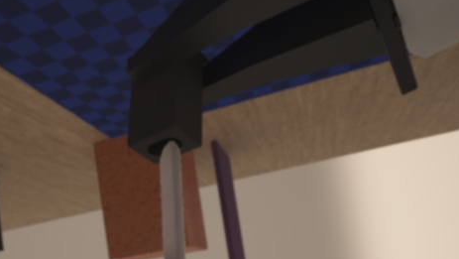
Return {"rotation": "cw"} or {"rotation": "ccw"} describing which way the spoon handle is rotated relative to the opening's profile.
{"rotation": "ccw"}
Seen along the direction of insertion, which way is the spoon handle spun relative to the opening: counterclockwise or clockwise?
It's spun counterclockwise.
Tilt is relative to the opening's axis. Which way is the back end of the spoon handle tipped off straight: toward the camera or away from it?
The back end is tipped toward the camera.
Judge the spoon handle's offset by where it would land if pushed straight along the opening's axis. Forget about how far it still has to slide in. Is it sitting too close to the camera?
Yes
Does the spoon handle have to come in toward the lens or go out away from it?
out
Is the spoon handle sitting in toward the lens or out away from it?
in
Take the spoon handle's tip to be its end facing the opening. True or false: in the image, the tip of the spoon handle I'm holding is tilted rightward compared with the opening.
False
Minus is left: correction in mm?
-1.8 mm
